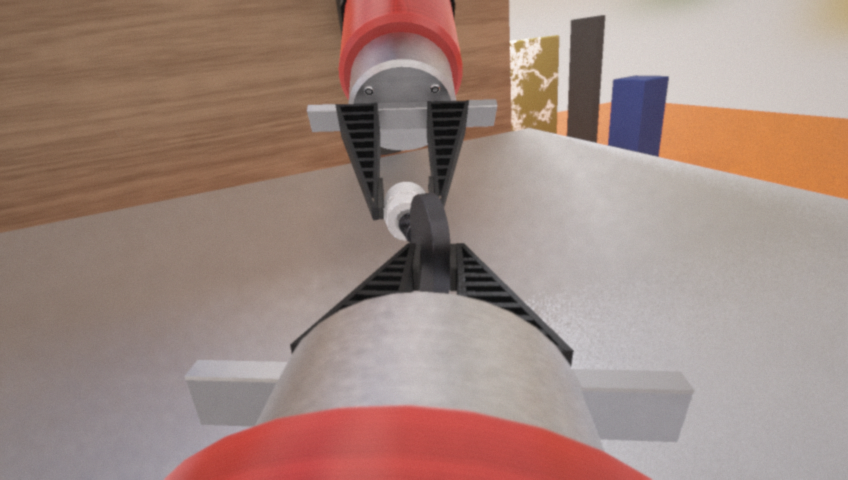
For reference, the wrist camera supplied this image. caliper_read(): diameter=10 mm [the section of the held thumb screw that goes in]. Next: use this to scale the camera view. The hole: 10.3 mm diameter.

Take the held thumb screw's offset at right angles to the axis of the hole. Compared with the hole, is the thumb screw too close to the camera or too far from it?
Too close
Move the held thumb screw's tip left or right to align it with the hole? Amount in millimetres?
Left, 0.6 mm
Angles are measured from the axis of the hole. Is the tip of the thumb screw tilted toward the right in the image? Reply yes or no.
no
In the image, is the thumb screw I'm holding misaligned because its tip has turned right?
No
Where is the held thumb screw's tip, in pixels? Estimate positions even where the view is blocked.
(409, 222)
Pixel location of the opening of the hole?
(407, 221)
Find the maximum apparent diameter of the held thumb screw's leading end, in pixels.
23 px
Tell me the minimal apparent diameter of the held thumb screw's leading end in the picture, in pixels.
20 px
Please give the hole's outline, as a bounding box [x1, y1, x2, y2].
[395, 210, 419, 232]
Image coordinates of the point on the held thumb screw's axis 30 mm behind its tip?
(432, 253)
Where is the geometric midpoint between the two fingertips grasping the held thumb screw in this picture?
(435, 254)
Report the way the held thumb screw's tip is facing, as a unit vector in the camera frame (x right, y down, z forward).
[-0.28, -0.40, 0.87]
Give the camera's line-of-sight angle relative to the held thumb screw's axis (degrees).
27°
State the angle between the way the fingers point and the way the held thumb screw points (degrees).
21°
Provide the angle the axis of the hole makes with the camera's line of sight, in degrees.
22°
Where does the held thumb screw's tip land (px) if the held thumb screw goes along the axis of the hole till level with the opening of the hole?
(408, 217)
